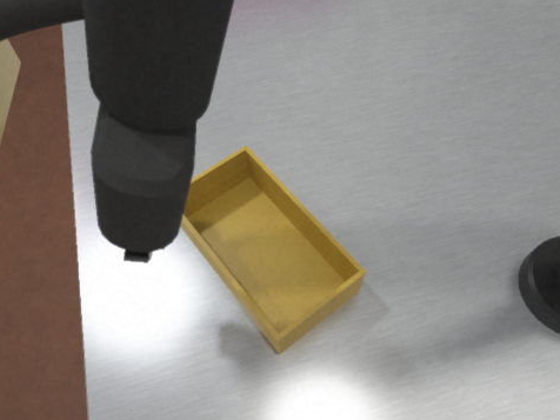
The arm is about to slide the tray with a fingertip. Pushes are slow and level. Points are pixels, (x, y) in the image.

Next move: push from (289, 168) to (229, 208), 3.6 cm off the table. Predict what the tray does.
It slides, and turns counterclockwise by about 30° (seen from above).
